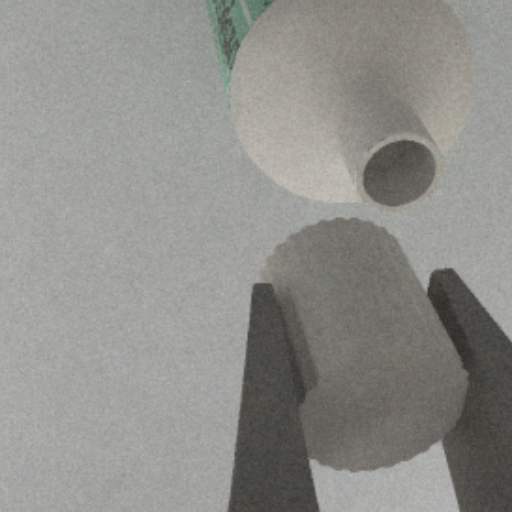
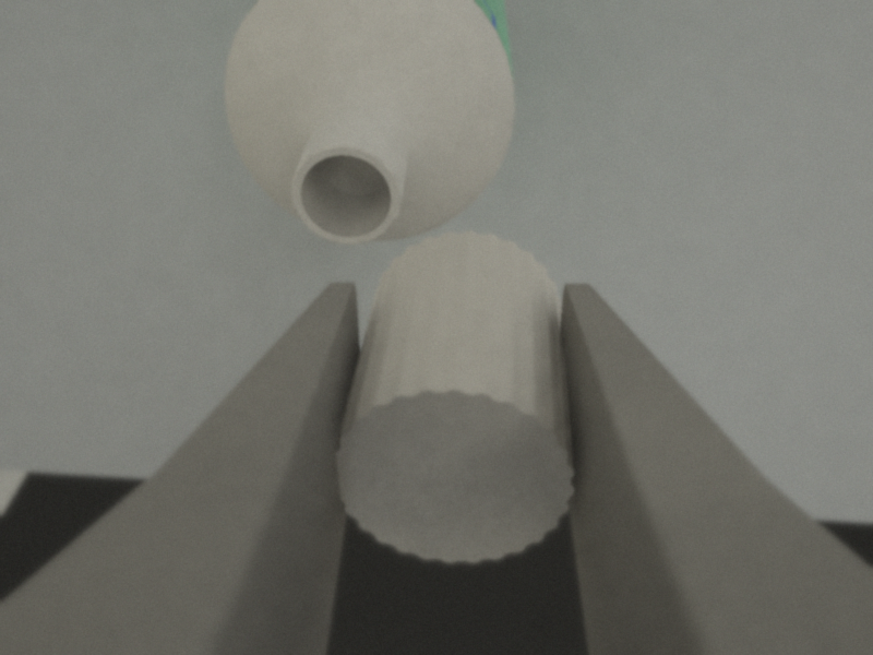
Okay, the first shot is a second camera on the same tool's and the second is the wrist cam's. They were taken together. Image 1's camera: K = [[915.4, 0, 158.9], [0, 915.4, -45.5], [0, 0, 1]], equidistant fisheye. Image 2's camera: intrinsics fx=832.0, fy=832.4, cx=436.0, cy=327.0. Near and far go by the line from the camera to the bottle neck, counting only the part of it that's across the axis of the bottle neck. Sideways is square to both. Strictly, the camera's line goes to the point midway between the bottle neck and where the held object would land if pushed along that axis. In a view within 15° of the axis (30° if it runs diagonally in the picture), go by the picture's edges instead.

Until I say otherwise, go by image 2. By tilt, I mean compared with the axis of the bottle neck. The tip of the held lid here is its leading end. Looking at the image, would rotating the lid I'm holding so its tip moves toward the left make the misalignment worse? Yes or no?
No

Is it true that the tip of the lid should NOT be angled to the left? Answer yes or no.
no
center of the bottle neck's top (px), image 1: (399,173)
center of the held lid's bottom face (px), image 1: (332,280)
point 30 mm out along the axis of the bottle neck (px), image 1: (446,262)
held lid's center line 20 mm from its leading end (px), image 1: (364,362)
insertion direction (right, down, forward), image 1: [-0.03, -0.28, 0.96]
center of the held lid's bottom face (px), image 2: (466,313)
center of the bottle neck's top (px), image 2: (345,197)
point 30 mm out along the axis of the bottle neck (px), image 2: (318,299)
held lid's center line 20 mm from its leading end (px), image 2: (457,415)
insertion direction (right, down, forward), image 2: [0.03, -0.58, 0.82]
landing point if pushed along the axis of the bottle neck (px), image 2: (467,199)
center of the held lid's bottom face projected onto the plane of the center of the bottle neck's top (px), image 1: (298,179)

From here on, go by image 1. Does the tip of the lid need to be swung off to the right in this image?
Yes.
